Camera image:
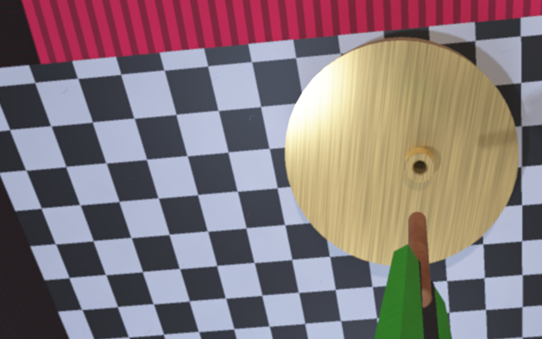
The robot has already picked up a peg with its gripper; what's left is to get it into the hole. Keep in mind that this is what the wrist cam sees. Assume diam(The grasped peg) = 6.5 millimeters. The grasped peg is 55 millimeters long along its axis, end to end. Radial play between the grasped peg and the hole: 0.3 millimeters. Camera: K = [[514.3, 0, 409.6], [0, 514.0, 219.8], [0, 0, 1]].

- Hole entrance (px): (419, 167)
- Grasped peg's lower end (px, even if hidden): (417, 219)
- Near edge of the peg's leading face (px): (416, 212)
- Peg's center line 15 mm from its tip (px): (417, 236)
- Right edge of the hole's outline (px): (426, 167)
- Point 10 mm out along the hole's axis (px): (420, 173)
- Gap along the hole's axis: 76.2 mm
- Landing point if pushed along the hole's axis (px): (415, 160)
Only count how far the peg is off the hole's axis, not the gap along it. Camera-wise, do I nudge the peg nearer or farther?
farther
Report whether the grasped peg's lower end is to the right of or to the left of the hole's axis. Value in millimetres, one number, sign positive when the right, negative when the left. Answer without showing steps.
-2.1
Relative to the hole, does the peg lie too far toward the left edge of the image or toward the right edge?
It lies too far toward the left edge.
